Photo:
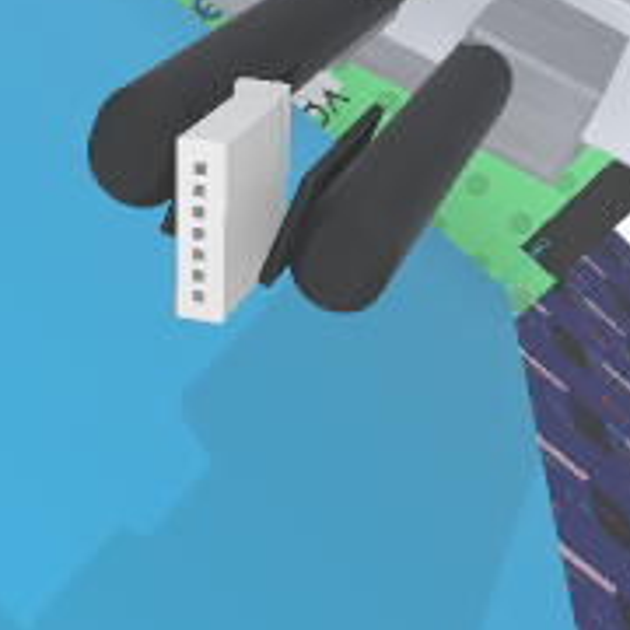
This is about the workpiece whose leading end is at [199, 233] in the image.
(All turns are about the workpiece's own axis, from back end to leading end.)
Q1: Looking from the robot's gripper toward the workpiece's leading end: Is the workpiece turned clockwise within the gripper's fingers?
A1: Yes
